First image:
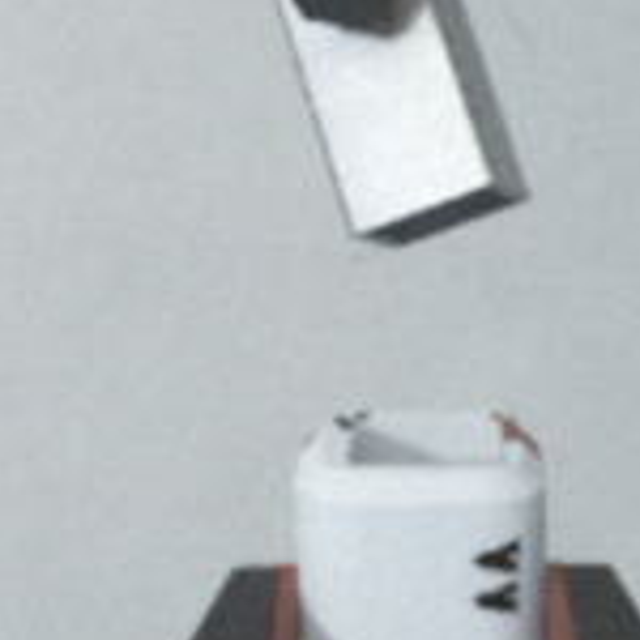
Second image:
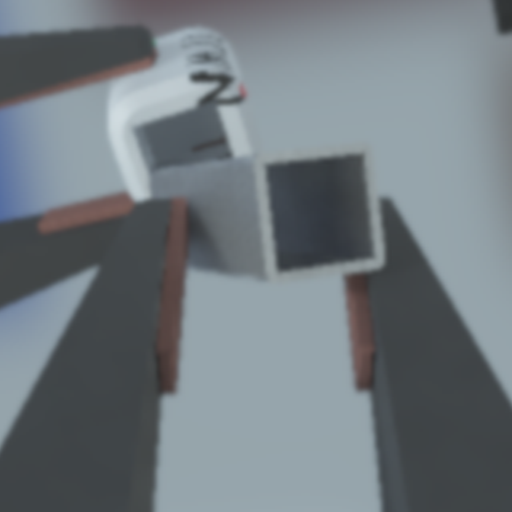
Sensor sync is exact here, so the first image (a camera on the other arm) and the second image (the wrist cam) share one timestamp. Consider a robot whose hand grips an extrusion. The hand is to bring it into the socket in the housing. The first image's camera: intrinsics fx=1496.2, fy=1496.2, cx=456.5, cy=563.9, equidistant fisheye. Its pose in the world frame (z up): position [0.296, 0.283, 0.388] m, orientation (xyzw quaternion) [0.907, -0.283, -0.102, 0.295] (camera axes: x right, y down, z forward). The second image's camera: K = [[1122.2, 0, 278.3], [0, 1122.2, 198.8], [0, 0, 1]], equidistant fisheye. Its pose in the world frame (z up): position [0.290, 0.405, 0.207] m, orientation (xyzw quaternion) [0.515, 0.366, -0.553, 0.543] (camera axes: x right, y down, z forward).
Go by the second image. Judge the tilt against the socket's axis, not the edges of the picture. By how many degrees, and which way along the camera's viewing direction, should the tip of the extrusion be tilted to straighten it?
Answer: 21° toward the camera
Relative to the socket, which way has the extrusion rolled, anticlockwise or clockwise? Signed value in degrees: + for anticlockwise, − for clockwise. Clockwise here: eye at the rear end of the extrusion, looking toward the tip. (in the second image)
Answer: -15
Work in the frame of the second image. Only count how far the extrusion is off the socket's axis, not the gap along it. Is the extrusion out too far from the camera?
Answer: Yes
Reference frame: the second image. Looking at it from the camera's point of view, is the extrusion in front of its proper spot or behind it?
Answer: behind
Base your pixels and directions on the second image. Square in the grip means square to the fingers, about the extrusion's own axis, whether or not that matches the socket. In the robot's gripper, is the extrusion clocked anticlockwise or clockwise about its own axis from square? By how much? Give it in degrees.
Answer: 6° anticlockwise
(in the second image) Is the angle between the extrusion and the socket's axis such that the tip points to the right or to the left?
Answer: Left
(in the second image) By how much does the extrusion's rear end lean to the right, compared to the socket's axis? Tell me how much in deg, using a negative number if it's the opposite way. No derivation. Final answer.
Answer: 17
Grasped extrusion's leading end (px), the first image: [443, 217]
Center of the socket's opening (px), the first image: [427, 441]
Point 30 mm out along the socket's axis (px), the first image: [425, 140]
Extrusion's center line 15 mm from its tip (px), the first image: [396, 75]
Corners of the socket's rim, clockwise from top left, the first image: [353, 420], [499, 419], [508, 464], [346, 465]
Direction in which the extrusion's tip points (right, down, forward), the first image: [0.31, 0.95, 0.03]
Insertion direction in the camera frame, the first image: [0.00, 0.93, 0.37]
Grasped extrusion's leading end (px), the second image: [199, 213]
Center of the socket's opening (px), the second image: [186, 153]
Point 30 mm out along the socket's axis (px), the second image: [198, 223]
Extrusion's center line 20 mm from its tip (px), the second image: [240, 212]
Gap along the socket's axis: 23 mm
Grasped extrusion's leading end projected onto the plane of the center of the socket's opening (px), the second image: [190, 161]
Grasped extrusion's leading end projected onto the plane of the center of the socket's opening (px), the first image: [444, 440]
